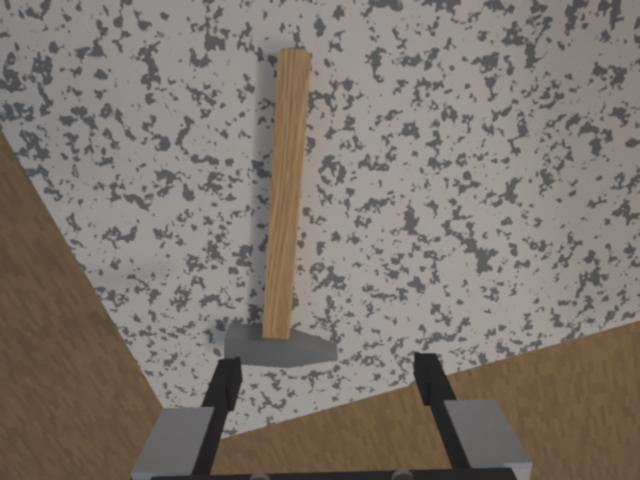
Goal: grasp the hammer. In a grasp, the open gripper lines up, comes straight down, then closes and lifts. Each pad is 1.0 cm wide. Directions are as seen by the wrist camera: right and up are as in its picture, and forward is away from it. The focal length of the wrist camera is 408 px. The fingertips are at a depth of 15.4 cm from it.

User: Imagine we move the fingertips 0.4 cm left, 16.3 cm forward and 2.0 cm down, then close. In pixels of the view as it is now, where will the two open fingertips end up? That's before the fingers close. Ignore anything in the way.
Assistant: (276, 327) and (359, 324)

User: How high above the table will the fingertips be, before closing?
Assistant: 1.2 cm

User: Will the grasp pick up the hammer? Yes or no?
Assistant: No

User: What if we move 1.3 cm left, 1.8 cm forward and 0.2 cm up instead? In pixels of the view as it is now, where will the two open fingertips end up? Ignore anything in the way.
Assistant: (219, 350) and (372, 345)

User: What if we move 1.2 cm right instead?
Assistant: (272, 367) and (444, 362)

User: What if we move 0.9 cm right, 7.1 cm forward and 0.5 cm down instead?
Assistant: (281, 335) and (399, 332)

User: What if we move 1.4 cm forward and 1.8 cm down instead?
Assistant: (248, 399) and (405, 394)

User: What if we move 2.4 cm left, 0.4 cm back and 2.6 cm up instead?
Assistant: (174, 300) and (349, 295)

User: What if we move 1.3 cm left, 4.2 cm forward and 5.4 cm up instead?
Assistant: (231, 228) and (366, 224)

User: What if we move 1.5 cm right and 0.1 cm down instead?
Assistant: (280, 370) and (452, 365)

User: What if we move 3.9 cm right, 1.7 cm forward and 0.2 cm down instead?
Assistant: (342, 359) and (497, 354)
